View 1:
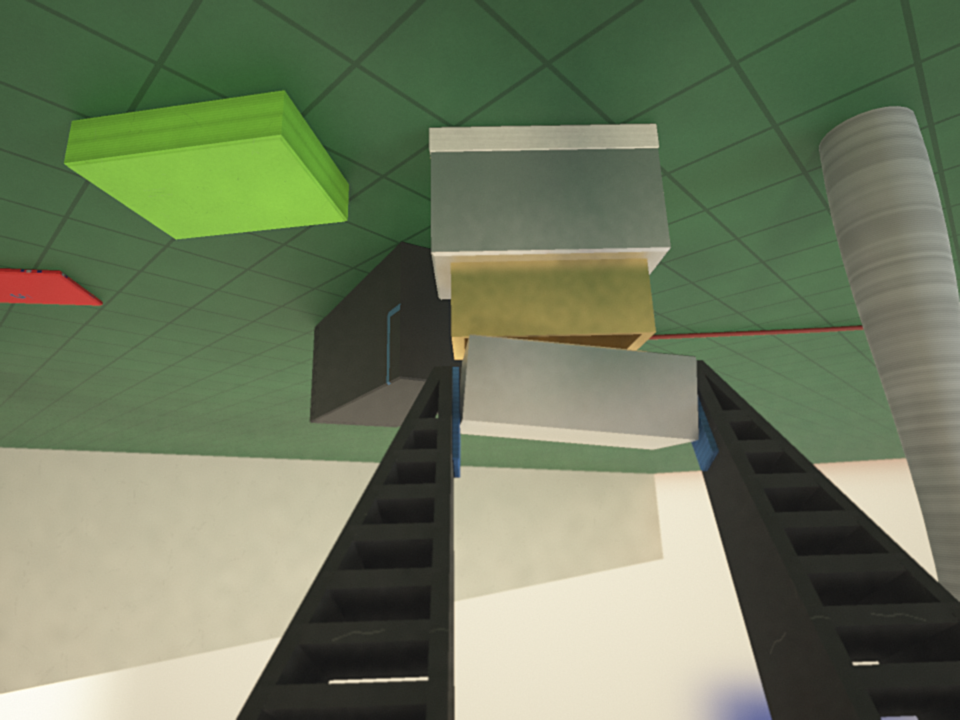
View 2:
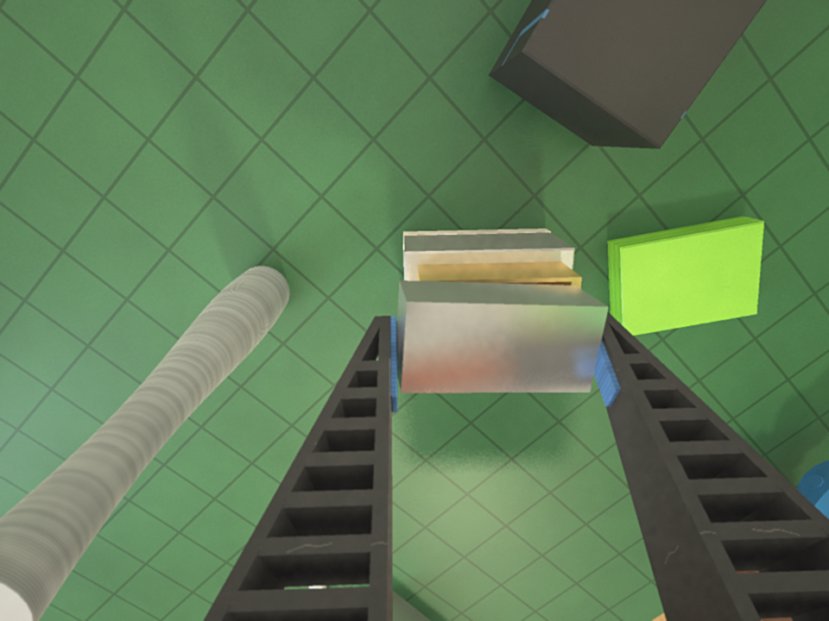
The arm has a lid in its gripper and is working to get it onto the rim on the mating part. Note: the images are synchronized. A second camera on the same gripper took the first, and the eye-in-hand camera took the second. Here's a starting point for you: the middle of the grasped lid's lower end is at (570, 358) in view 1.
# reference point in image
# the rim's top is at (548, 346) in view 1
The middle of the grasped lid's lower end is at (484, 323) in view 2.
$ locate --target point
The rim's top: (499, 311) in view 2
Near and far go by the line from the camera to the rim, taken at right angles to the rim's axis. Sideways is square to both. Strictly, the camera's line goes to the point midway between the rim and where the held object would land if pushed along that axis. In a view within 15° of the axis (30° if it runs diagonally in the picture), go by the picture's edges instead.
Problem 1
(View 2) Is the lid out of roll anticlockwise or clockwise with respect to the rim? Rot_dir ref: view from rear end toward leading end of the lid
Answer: Clockwise

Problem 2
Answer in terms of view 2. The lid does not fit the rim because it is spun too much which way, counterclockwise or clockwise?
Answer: clockwise

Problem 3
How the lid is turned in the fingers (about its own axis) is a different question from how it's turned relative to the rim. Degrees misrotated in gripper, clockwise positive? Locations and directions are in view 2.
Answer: +5°

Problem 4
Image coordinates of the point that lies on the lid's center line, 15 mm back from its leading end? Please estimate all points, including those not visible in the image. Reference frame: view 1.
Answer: (568, 425)

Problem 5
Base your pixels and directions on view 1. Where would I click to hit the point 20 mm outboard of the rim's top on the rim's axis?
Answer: (553, 434)

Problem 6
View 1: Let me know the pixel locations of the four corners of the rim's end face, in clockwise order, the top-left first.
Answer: (451, 336), (655, 332), (631, 355), (454, 359)

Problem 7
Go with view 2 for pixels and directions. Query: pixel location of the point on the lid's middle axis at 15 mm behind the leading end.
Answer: (501, 345)

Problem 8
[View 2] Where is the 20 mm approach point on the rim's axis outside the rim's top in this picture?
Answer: (516, 341)

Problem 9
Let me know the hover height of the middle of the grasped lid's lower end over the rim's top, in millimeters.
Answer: 3 mm

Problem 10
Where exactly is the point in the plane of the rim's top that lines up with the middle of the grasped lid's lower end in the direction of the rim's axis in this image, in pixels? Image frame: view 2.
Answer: (482, 318)

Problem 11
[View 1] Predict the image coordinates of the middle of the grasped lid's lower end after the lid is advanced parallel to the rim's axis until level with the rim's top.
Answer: (569, 344)
